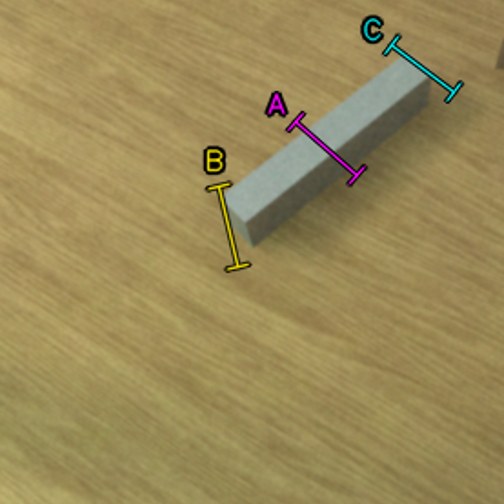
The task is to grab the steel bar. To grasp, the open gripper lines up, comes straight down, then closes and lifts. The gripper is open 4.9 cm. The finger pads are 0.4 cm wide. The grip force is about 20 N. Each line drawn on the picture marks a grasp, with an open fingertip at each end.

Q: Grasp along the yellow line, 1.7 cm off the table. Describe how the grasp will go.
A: It slips out as the fingers close.
